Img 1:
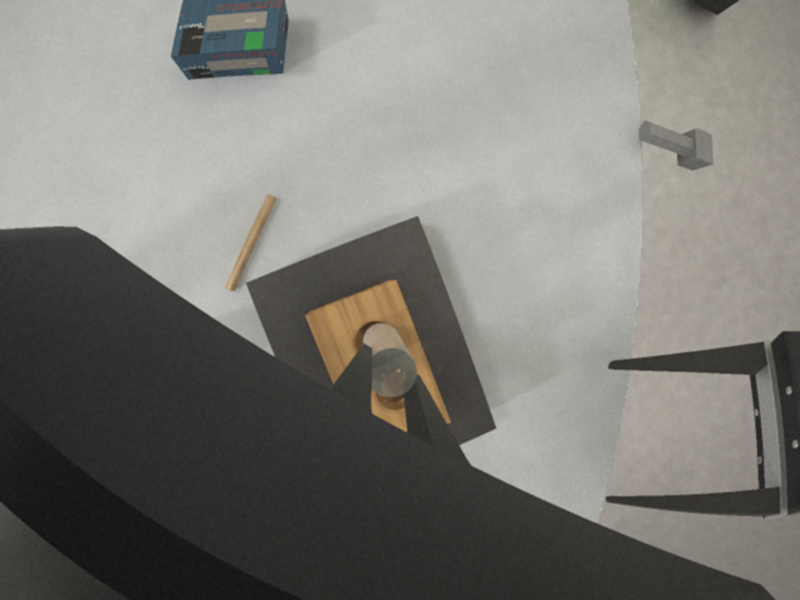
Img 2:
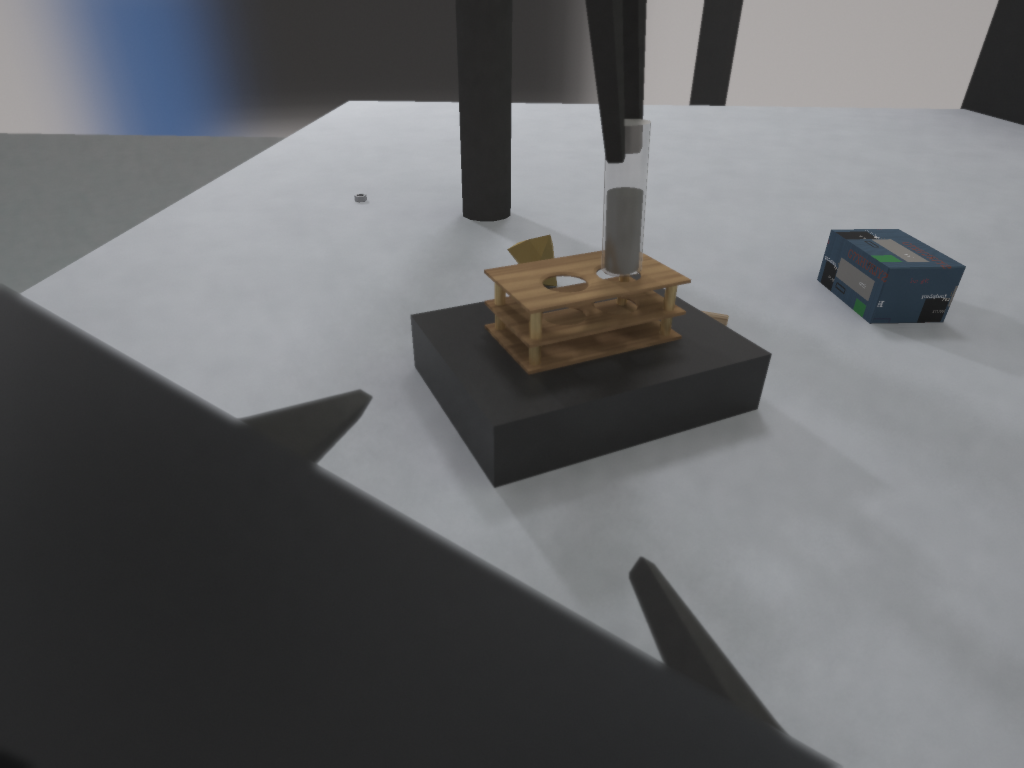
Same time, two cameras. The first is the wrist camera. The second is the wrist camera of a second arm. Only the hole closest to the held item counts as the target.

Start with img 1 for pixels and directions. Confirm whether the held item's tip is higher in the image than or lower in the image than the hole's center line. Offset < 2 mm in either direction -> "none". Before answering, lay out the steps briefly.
Tip at [381, 340], hole at [375, 341]
Gap along the axis ≈ 1.7 mm
Pushed straight in, it lands at [381, 340]
Its miss has a component of 0.8 px up in the image
Scale that way ≈ 2.06 px/mm
Offset = 0.8 / 2.06 = 0.4 mm
Answer: none

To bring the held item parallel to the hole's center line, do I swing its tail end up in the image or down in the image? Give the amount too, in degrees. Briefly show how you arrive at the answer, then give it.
Tip at [381, 340]
50 mm back along its center line: [389, 365]
If it were straight, that would be at [392, 359]
The difference has a component of 6.6 px down in the image
At about 2.69 px/mm, that's 6.6 / 2.69 = 2.5 mm
Its tail end leans asin(2.5 / 50) = 3° that way, so its tip points up in the image
Answer: 3 degrees up
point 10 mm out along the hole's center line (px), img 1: [377, 344]
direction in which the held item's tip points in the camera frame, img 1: [-0.08, -0.08, 0.99]
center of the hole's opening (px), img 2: [618, 272]
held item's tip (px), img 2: [621, 270]
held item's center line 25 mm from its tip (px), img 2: [624, 213]
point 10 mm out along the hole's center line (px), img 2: [621, 250]
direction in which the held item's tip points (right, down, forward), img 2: [0.04, 0.86, 0.51]
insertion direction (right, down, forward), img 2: [-0.01, 0.85, 0.53]
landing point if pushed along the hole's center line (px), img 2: [620, 274]
